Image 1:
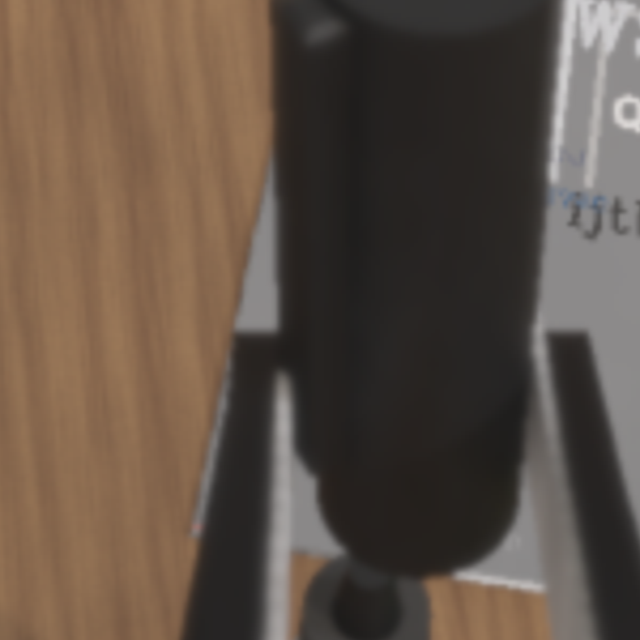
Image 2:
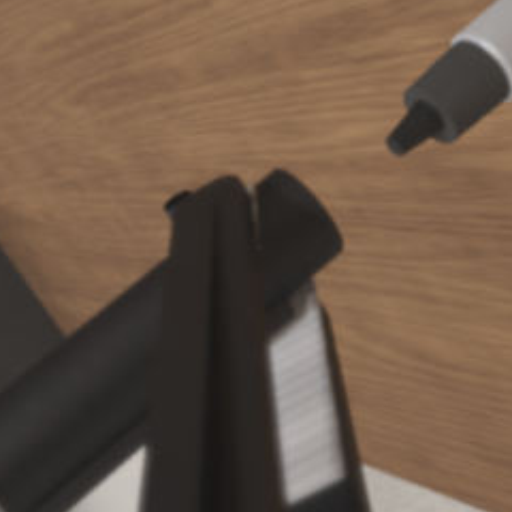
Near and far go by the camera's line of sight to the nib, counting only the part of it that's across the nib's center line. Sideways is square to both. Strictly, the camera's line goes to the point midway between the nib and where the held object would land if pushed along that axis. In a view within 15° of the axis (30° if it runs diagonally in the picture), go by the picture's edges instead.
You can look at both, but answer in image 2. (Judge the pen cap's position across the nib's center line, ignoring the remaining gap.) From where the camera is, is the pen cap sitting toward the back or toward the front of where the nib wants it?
front

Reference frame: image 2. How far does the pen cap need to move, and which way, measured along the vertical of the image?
1.2 mm toward the bottom

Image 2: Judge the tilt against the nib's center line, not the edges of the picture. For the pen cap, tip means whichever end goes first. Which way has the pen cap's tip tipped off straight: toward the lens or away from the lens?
Toward the lens, by 6°.
